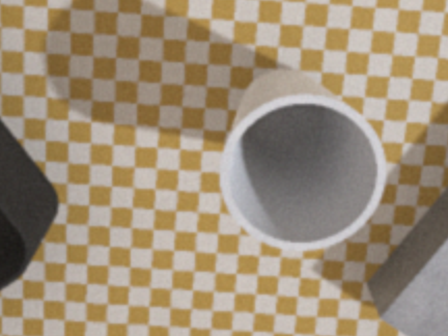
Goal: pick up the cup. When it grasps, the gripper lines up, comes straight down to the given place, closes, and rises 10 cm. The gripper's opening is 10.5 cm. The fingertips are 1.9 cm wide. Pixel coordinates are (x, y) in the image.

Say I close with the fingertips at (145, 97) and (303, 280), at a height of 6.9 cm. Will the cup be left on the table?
Yes.
